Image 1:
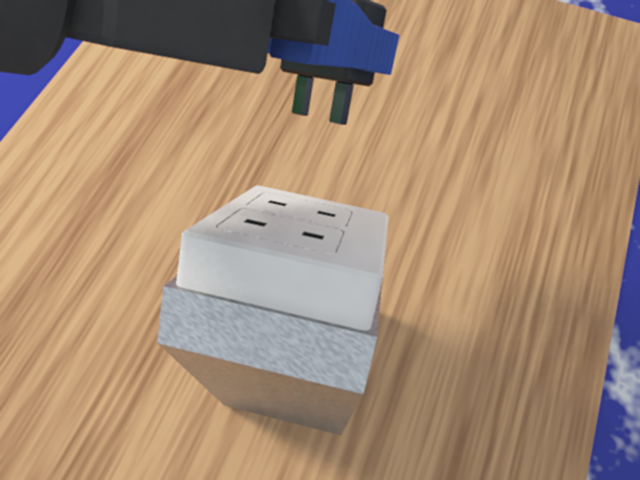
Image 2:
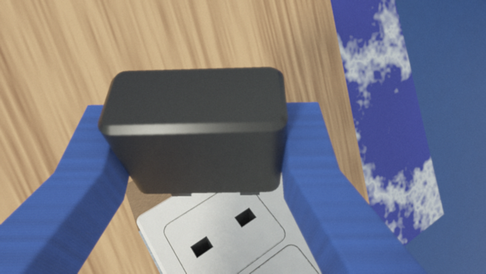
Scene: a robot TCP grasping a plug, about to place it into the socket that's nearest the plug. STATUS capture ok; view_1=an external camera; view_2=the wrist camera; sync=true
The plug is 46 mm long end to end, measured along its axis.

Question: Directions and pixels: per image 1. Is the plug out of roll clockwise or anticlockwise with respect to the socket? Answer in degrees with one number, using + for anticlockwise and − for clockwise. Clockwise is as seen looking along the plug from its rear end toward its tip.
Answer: -35
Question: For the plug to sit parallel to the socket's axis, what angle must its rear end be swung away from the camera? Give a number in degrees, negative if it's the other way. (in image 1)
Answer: -1
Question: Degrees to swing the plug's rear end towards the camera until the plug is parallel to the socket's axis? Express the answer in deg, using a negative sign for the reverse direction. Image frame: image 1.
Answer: 1
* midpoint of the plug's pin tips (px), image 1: [318, 119]
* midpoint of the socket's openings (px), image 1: [301, 208]
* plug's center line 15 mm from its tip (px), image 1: [324, 81]
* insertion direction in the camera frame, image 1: [-0.18, 0.94, 0.29]
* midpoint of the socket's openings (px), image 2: [224, 231]
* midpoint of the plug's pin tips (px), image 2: [216, 190]
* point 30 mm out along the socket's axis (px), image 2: [218, 202]
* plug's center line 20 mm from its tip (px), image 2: [208, 158]
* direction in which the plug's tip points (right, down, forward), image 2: [0.04, 0.58, 0.82]
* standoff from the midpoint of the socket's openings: 38.6 mm
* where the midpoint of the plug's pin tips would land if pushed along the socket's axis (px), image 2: [223, 231]
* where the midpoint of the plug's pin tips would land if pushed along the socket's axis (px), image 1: [301, 208]
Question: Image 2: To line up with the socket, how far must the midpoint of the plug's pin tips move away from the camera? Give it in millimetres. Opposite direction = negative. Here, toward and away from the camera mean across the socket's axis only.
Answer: -0.1
